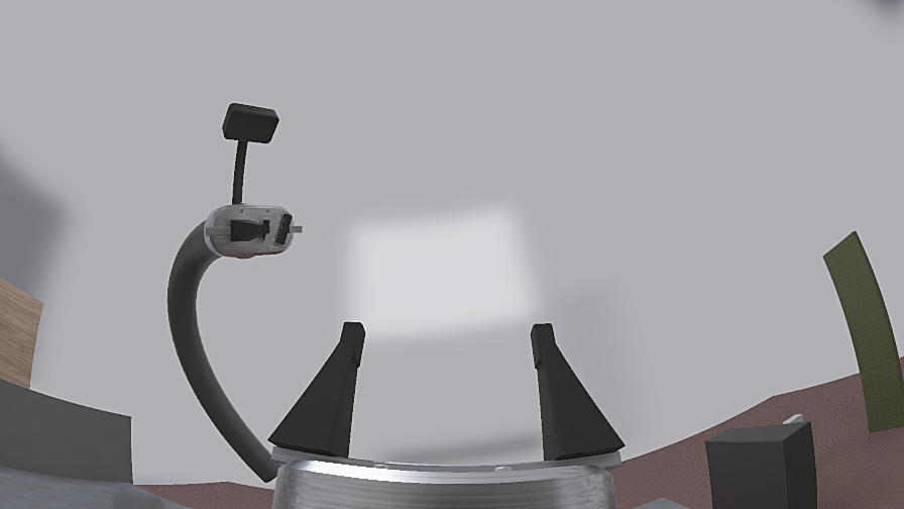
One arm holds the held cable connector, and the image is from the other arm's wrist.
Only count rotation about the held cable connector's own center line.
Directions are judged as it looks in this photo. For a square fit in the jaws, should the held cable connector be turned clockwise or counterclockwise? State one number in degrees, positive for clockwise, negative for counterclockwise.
-19.9
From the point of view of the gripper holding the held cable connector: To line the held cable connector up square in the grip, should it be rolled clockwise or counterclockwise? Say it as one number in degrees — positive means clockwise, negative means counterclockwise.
19.9
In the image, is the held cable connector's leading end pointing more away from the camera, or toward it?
Toward
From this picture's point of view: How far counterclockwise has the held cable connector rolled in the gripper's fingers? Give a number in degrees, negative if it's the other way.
-19.9
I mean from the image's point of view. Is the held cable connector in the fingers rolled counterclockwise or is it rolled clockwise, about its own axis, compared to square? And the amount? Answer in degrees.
19.9 degrees clockwise
